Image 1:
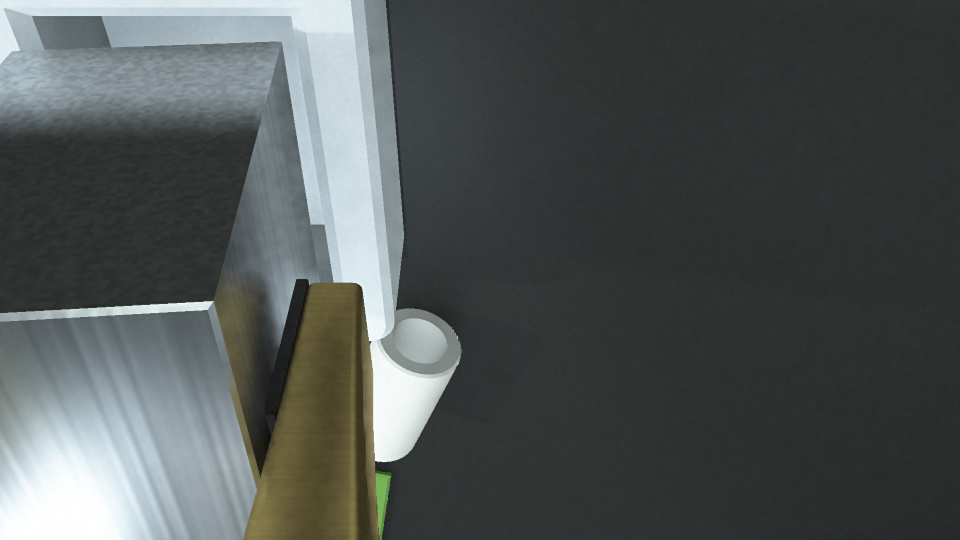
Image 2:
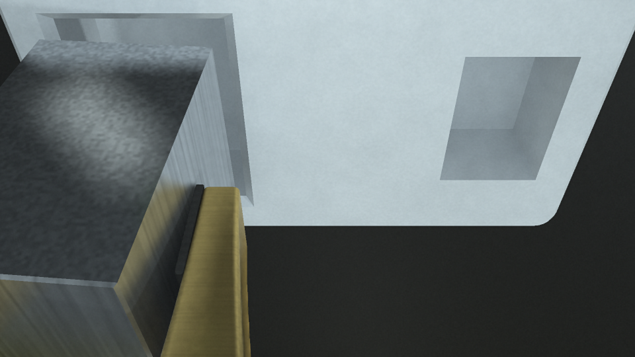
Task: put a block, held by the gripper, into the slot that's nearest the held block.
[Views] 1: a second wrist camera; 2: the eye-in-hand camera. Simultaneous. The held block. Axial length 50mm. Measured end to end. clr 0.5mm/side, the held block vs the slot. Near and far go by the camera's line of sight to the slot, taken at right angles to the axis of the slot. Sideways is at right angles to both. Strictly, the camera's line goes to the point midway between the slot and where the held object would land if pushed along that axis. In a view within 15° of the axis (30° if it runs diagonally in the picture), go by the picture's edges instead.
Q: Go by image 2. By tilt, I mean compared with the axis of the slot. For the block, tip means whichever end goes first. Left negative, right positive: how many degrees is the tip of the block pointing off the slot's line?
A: 3°

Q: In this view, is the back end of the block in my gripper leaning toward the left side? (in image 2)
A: Yes

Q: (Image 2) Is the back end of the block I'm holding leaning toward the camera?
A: No.
